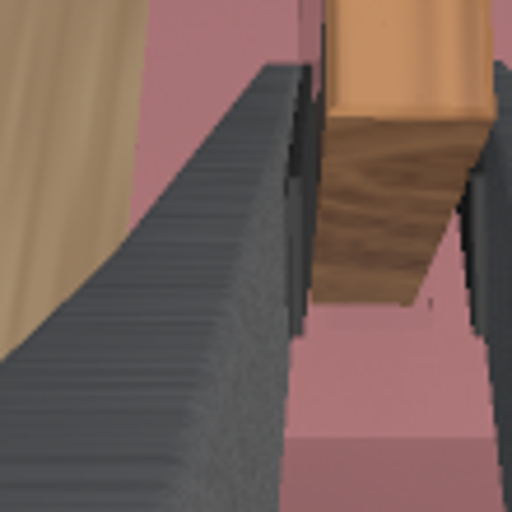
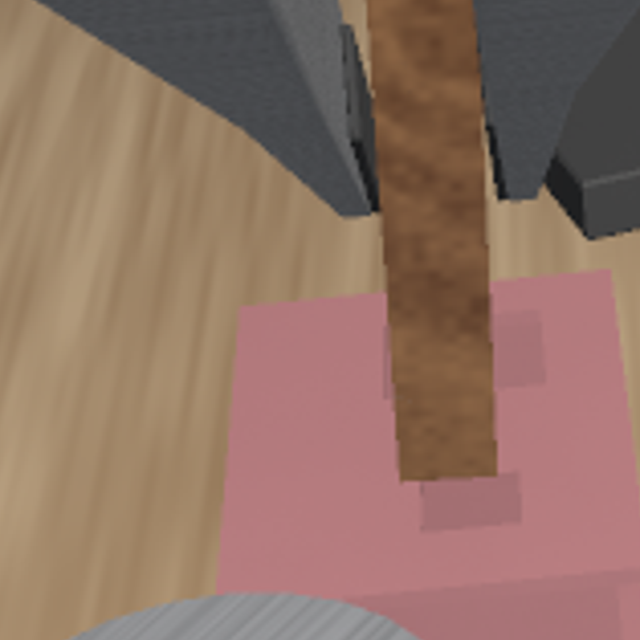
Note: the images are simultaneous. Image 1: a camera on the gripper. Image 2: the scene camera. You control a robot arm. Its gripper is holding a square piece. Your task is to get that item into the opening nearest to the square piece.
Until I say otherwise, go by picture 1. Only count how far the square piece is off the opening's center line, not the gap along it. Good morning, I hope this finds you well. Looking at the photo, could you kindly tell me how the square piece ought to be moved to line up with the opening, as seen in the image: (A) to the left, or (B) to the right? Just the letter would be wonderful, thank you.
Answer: B

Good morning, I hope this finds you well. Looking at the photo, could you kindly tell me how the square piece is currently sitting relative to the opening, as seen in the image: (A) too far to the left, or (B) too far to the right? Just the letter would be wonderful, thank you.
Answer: A

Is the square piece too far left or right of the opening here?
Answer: left

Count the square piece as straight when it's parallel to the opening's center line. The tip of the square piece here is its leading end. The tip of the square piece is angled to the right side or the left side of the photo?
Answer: It is angled to the left side.

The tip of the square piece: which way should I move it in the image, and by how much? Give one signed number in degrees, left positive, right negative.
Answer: -3°

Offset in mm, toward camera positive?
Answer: 0.9 mm

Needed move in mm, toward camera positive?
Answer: -0.9 mm

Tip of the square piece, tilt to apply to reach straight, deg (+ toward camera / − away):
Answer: 19°

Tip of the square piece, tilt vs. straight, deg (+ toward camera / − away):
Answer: -19°

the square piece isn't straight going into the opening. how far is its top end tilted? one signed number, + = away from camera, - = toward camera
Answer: -19°
